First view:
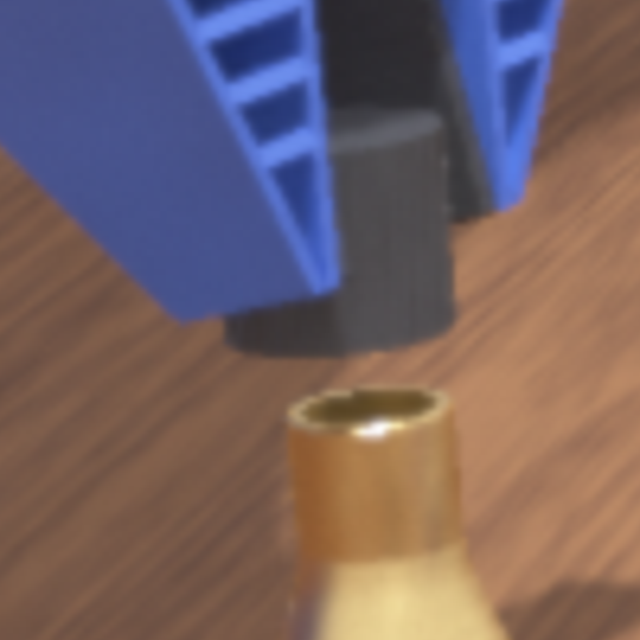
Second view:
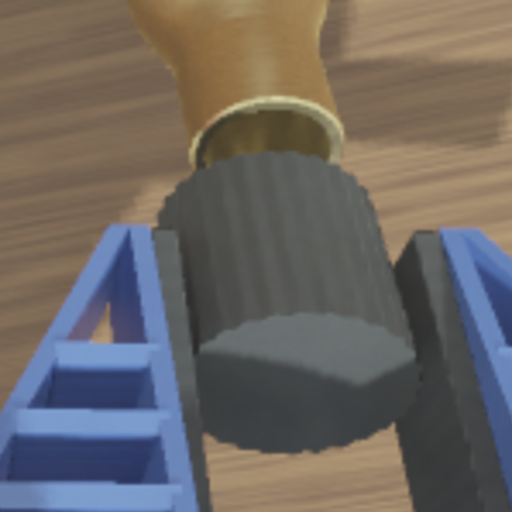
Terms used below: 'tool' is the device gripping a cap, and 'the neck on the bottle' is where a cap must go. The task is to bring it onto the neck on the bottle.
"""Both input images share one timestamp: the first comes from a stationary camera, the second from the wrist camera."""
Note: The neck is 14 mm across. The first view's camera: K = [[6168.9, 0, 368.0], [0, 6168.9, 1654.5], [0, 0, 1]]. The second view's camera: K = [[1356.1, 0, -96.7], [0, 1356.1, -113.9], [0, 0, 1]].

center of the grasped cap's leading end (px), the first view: x=340, y=331
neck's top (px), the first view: x=369, y=407
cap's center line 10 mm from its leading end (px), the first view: x=331, y=209
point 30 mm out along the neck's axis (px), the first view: x=337, y=40
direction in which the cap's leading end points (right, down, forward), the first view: [0.08, 0.91, 0.42]
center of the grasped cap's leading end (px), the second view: x=263, y=225
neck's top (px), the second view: x=268, y=153
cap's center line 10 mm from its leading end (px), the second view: x=283, y=319
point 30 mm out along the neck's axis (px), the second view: x=343, y=456
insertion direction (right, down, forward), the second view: [0.03, -0.59, 0.81]
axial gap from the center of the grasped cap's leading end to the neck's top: 5.9 mm
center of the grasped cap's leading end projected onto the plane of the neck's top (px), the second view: x=252, y=174
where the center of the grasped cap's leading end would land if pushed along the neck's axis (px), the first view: x=347, y=401

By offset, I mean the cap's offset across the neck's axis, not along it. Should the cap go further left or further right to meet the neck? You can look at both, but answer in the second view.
right

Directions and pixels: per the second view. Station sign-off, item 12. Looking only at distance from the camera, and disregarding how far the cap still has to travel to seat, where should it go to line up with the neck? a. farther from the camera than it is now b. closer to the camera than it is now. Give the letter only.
b

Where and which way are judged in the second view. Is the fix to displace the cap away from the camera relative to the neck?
No

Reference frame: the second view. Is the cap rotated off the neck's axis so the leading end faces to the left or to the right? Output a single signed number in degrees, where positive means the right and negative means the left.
1.0

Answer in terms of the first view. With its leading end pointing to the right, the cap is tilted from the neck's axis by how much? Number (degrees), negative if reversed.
-0.6
